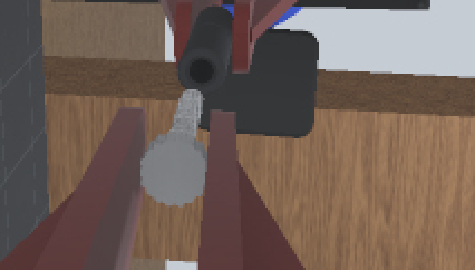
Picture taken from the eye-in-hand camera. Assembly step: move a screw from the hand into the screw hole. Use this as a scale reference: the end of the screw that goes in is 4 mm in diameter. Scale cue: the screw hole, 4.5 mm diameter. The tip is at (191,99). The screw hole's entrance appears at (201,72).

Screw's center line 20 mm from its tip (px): (182,140)
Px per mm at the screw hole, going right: 5.5
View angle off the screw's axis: 18 degrees
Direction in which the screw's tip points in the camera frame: [0.06, -0.23, 0.97]
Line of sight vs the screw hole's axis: 15 degrees
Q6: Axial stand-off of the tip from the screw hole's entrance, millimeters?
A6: Unclear from nearly end-on: probably 14 to 34 mm. A look from the side would help.
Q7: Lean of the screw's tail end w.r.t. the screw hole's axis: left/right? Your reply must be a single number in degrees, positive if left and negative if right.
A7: -1
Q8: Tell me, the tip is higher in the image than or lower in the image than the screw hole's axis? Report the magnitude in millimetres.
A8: 0.1 mm lower
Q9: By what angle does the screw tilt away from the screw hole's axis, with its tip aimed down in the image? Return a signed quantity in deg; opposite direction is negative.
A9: -2
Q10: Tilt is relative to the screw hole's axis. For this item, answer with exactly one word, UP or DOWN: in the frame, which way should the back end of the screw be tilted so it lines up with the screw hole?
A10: UP
